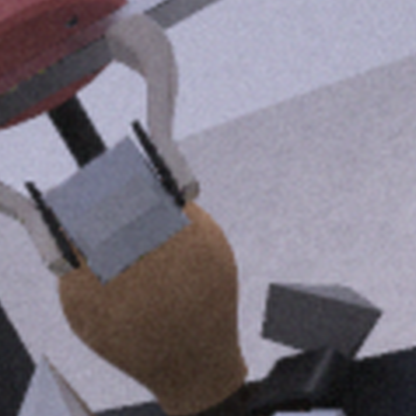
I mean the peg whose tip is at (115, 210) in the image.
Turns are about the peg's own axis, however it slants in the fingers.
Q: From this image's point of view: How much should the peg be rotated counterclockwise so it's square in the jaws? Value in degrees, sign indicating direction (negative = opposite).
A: -5.6
